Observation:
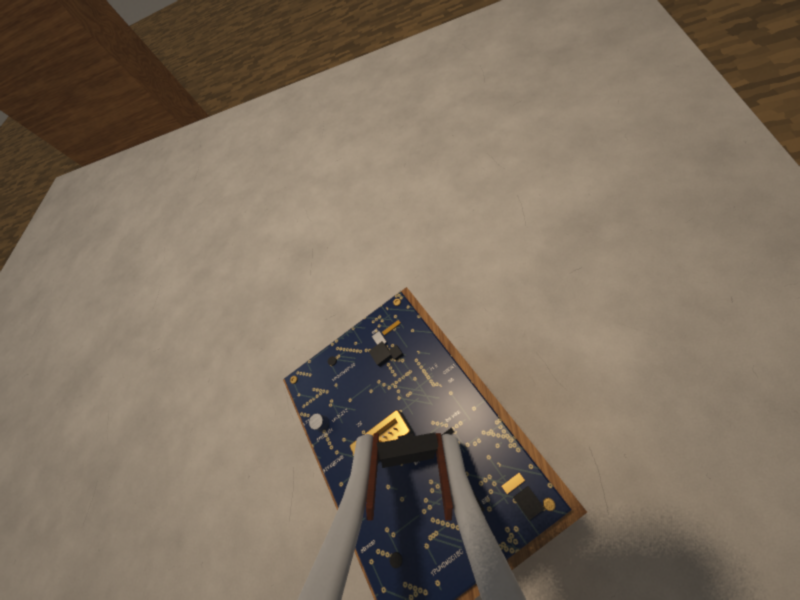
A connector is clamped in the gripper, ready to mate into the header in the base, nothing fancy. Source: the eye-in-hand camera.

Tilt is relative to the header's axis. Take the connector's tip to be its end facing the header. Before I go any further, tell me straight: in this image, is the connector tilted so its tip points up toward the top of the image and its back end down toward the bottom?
No

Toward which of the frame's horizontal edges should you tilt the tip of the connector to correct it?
Toward the top edge

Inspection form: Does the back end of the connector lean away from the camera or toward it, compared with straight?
The back end leans 16° toward the camera.

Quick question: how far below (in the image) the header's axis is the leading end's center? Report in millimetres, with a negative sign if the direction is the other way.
5

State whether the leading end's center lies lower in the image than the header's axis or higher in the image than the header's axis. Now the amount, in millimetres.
lower, 5 mm

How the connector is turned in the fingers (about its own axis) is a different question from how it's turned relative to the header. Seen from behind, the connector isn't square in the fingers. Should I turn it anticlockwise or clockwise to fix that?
clockwise

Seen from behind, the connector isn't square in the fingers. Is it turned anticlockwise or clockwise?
anticlockwise

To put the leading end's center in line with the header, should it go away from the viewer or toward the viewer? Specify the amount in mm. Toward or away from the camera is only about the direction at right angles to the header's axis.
away, 15 mm

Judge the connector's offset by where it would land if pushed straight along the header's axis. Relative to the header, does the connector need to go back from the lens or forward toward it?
Back from the lens, 15 mm.

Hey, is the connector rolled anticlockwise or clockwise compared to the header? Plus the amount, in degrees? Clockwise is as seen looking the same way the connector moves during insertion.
clockwise, 21°

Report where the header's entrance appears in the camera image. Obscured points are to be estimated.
[379, 438]

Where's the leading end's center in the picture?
[406, 456]

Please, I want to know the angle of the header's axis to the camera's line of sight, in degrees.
22°

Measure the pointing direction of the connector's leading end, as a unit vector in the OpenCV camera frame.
[0.00, 0.63, 0.78]

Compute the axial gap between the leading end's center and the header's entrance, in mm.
4 mm

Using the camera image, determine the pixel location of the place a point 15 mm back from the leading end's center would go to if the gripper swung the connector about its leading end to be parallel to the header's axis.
[395, 455]

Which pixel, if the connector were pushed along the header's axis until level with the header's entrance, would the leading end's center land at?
[409, 456]

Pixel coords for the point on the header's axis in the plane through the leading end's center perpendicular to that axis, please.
[375, 437]
